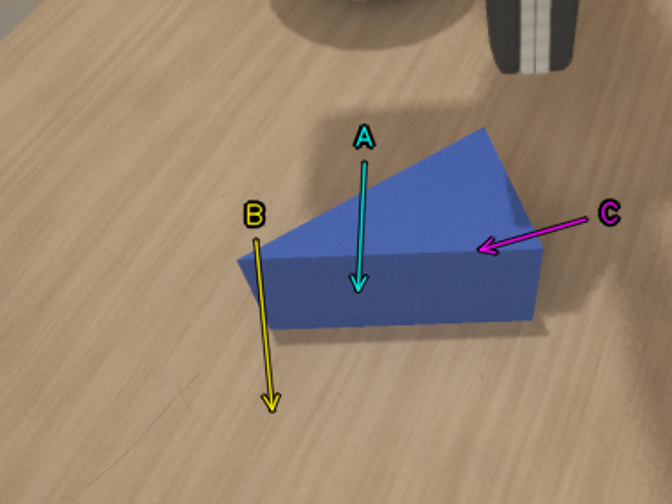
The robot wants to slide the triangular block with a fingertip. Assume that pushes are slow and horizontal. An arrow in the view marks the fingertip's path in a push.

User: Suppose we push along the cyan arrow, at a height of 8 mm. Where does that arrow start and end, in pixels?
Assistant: From (364, 162) to (358, 290)

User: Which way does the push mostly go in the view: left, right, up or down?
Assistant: down

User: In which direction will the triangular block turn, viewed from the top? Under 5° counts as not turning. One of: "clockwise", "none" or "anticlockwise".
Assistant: anticlockwise
